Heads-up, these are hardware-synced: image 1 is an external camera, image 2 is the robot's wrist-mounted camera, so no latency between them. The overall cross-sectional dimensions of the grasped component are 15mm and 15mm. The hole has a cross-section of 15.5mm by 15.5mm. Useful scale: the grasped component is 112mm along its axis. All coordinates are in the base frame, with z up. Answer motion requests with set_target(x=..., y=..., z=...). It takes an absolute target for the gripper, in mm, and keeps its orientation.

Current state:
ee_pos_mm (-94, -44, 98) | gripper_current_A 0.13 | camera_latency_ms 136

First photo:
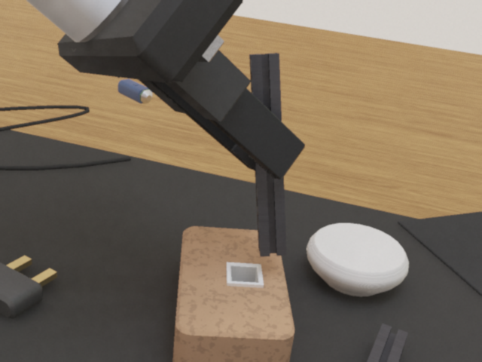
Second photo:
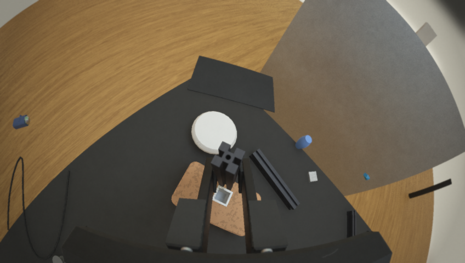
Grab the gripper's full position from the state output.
(-94, -44, 98)
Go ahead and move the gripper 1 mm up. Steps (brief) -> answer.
Now at (-94, -44, 98)
Move by (0, 0, 1)
x: -94 + 0 = -94
y: -44 + 0 = -44
z: 98 + 1 = 99
Answer: set_target(x=-94, y=-44, z=99)
